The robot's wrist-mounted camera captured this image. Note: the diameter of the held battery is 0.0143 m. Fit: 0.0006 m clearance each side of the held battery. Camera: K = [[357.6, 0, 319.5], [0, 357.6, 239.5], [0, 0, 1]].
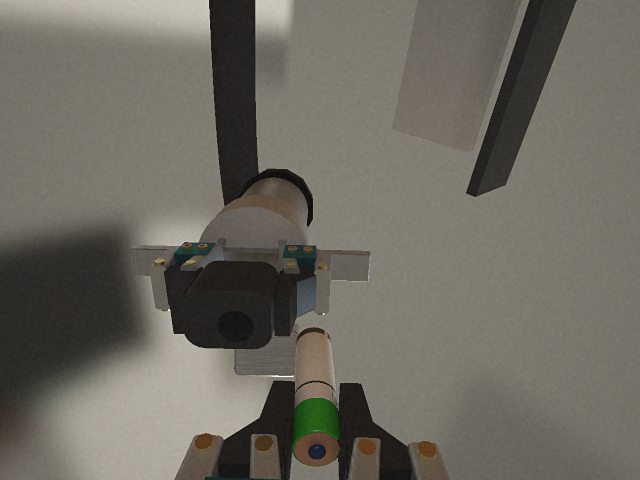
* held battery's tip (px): (313, 341)
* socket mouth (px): (235, 326)
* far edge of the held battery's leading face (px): (310, 355)
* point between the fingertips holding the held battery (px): (316, 405)
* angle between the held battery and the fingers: 3 degrees
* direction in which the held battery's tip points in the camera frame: [-0.04, -0.36, 0.93]
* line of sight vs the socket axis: 37 degrees
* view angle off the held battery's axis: 37 degrees
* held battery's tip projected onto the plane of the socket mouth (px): (313, 337)
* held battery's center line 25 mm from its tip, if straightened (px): (312, 385)
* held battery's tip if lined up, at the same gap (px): (234, 330)
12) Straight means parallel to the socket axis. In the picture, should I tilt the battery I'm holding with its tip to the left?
No
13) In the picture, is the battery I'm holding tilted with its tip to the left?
Yes
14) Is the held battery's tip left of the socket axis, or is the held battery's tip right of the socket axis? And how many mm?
32.9 mm right
